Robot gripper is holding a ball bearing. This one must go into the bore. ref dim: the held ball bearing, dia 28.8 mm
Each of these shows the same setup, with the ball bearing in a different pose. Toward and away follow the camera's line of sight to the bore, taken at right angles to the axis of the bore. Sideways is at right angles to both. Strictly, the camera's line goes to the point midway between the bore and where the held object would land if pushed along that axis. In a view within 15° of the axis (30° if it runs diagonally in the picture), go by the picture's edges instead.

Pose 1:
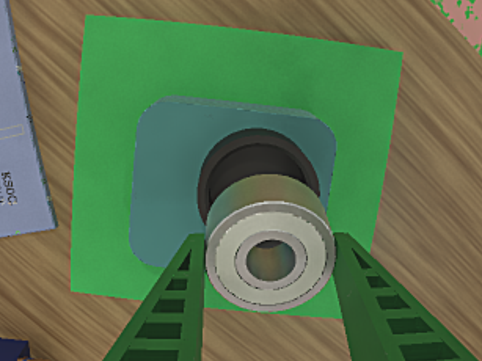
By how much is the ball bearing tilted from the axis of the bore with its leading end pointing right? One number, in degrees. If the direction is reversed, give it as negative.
3
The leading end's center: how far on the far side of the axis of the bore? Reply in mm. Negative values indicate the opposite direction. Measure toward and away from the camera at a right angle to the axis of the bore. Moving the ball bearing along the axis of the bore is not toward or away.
0.0
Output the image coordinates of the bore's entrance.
[258, 196]

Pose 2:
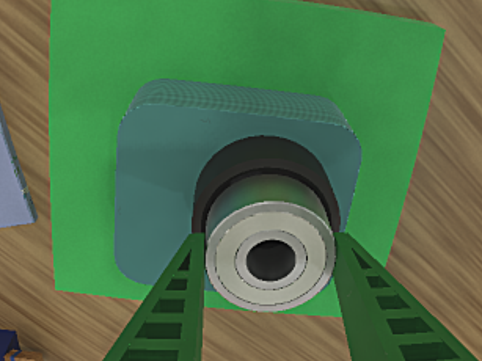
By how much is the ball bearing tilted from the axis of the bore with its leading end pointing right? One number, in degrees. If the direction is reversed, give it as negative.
0
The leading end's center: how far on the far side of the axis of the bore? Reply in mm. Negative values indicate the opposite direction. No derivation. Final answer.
0.0
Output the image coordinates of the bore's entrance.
[266, 227]

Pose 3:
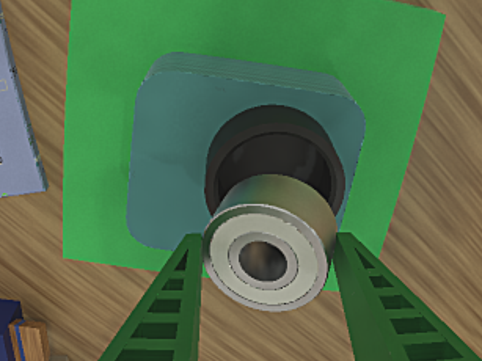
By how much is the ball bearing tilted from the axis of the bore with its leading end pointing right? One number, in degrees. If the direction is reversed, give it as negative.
18
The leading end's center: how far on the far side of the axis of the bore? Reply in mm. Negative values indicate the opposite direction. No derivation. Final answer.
4.2
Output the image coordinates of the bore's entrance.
[275, 190]

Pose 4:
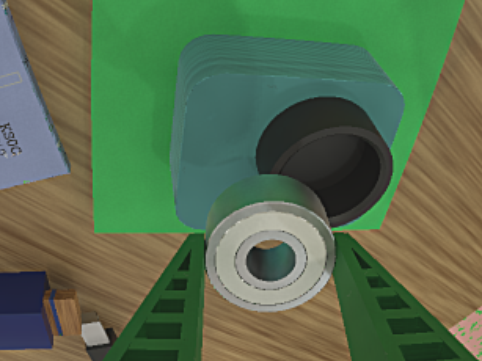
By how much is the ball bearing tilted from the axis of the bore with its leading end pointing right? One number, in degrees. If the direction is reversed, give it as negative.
3
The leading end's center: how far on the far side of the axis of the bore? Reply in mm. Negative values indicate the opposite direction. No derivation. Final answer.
-8.5
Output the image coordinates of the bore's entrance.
[331, 182]
